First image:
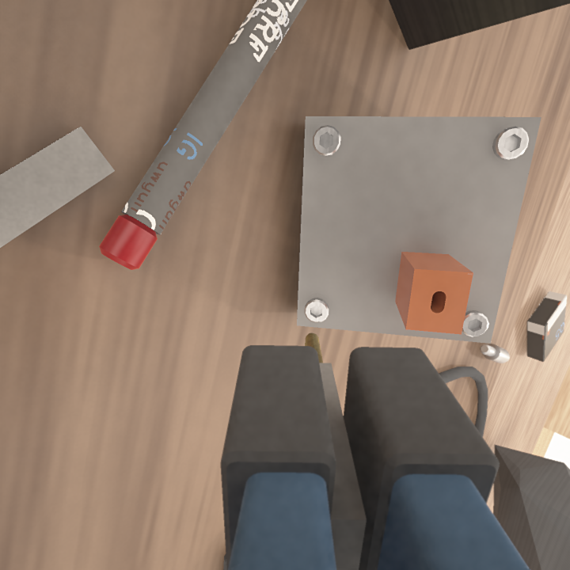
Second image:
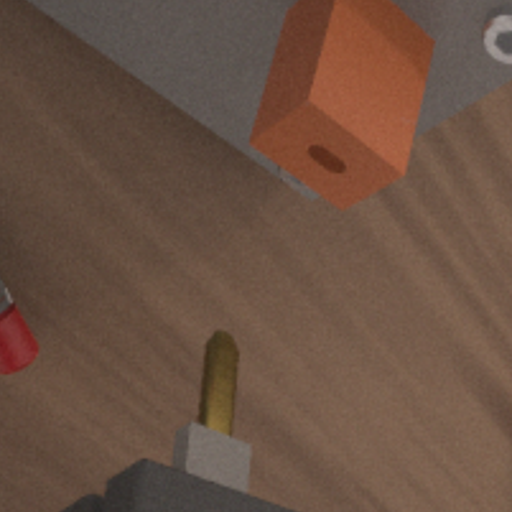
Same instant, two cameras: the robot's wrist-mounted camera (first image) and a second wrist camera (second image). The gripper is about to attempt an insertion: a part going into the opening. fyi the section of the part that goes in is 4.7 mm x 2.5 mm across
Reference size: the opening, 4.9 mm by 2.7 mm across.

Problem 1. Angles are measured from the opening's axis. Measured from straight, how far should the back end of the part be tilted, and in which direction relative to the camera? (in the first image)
7°, toward the camera

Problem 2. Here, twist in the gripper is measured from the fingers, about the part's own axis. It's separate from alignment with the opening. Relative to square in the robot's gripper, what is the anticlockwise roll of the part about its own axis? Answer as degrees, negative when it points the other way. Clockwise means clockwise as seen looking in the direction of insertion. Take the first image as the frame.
0
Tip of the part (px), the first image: [310, 338]
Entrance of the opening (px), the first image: [438, 302]
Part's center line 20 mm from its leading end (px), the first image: [320, 406]
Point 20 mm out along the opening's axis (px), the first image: [467, 342]
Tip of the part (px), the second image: [224, 334]
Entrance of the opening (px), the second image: [326, 159]
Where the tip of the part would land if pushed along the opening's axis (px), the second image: [245, 257]
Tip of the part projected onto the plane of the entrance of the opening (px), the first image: [315, 316]

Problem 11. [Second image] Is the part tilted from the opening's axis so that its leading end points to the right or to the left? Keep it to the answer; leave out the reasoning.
Left

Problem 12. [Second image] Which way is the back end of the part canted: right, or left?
It's canted right.
